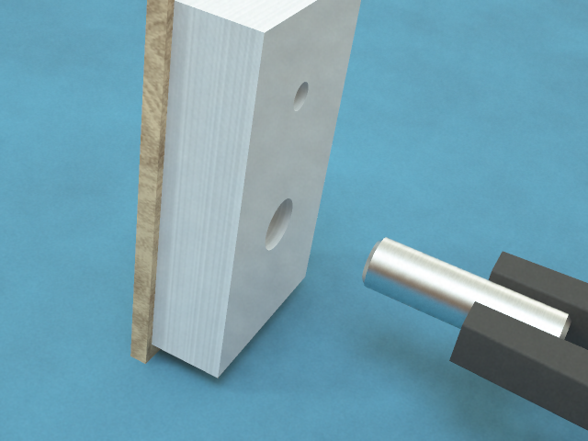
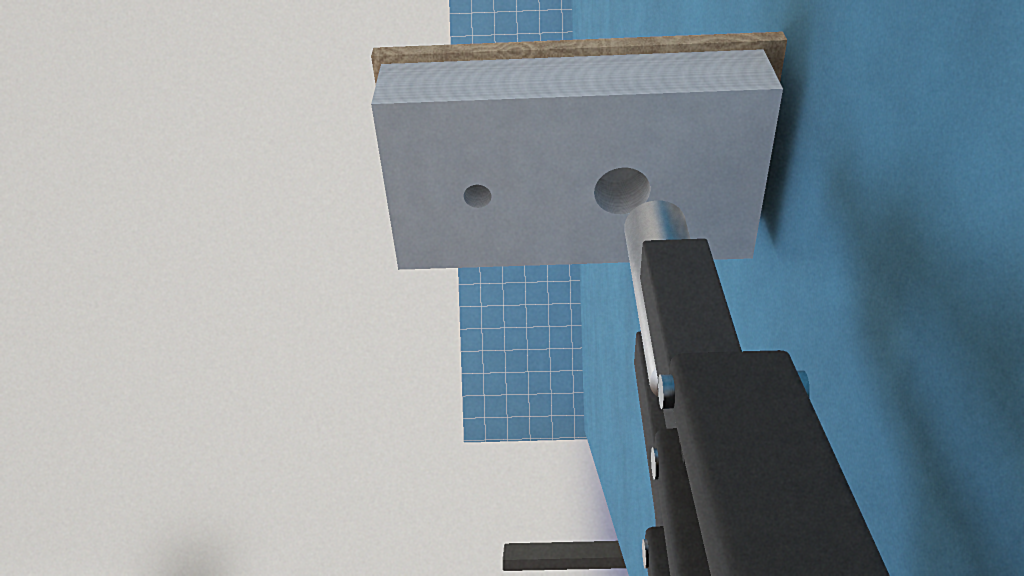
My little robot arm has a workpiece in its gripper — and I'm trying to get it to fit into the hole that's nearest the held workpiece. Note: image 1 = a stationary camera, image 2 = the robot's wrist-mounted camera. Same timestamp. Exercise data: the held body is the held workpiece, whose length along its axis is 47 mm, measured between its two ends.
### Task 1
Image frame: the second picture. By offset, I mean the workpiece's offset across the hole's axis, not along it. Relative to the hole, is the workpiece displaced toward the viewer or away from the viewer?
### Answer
Toward the viewer
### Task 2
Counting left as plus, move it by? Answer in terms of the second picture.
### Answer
5.7 mm
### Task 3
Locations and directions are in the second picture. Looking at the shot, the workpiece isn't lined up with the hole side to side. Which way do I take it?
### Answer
Left
